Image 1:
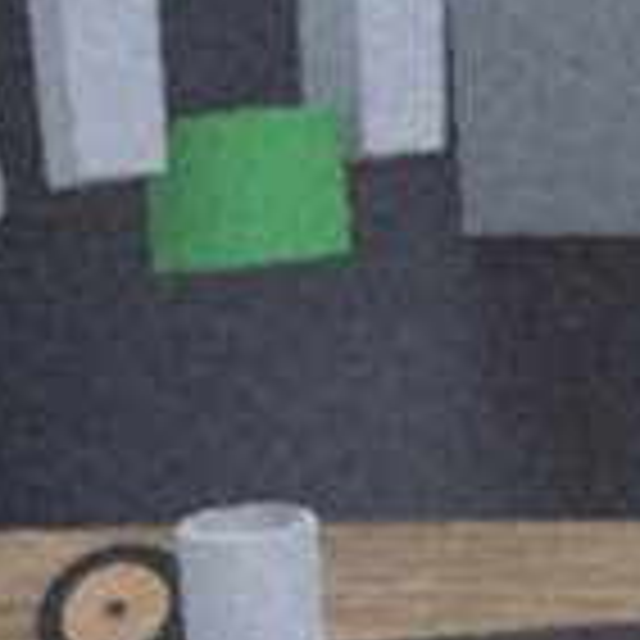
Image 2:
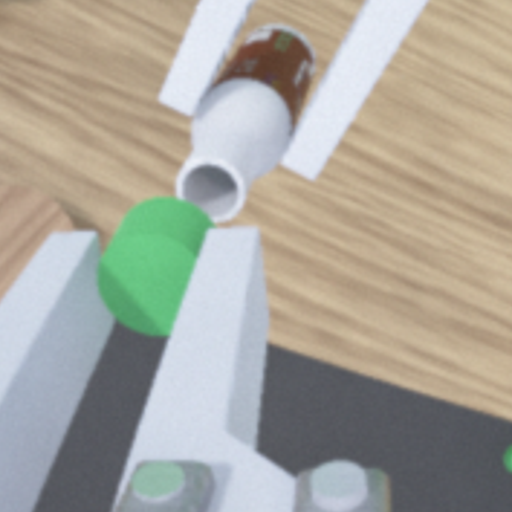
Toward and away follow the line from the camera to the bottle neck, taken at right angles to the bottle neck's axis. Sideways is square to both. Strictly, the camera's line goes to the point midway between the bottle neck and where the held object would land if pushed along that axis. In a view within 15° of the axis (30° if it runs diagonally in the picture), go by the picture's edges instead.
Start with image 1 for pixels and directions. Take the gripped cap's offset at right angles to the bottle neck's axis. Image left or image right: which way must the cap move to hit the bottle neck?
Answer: Image left
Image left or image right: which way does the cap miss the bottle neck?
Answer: Image right
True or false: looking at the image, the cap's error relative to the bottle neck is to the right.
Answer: True
